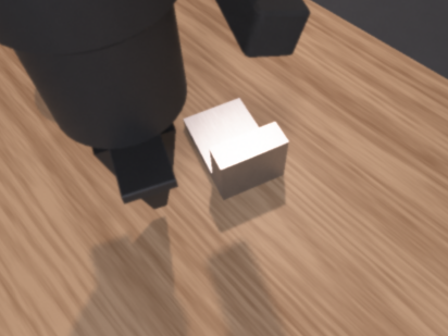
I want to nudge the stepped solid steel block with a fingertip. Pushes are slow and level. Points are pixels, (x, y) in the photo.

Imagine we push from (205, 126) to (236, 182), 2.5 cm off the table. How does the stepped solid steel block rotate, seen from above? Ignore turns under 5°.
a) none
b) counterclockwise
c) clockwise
b
